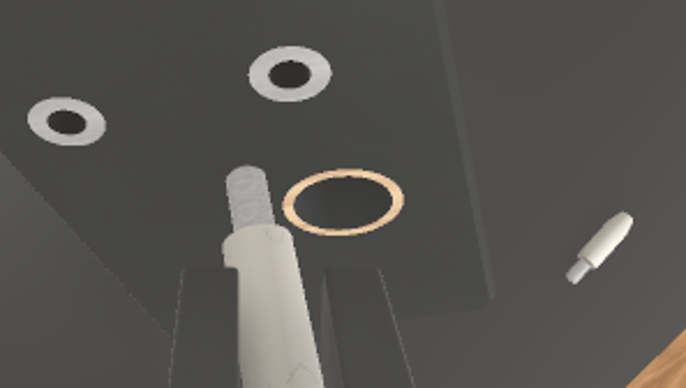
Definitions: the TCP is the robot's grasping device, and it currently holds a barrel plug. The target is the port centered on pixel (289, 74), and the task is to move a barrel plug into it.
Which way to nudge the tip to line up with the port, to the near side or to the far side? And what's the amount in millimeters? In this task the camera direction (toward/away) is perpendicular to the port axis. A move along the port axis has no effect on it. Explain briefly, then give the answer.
Tip at (244, 173), port at (289, 74)
Gap along the axis ≈ 8.2 mm
Pushed straight in, it lands at (244, 127)
Its miss has a component of 50.6 px to the far side
Scale that way ≈ 4.6 px/mm
Offset = 50.6 / 4.6 = 11.0 mm
Final answer: near side, 11.0 mm
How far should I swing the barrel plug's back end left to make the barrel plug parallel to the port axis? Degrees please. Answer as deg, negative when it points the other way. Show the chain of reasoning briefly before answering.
Tip at (244, 173)
20 mm back along its center line: (268, 307)
If it were straight, that would be at (245, 309)
The difference has a component of 23.5 px right
At about 8.21 px/mm, that's 23.5 / 8.21 = 2.9 mm
Its back end leans asin(2.9 / 20) = 8° that way, so its tip points left
Final answer: 8
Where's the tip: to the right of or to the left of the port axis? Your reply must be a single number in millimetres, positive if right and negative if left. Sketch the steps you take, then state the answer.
Tip at (244, 173), port at (289, 74)
Gap along the axis ≈ 8.2 mm
Pushed straight in, it lands at (244, 127)
Its miss has a component of 47.1 px left
Scale that way ≈ 7.13 px/mm
Offset = 47.1 / 7.13 = 6.6 mm
Final answer: -6.6
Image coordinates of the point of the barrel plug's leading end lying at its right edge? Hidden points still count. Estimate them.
(258, 171)
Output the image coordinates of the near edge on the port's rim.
(289, 60)
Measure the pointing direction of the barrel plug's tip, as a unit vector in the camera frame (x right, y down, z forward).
[-0.14, -0.73, 0.66]
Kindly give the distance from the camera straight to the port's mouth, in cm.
10.7 cm
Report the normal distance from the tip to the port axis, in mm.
12.8 mm
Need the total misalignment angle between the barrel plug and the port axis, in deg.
8 degrees
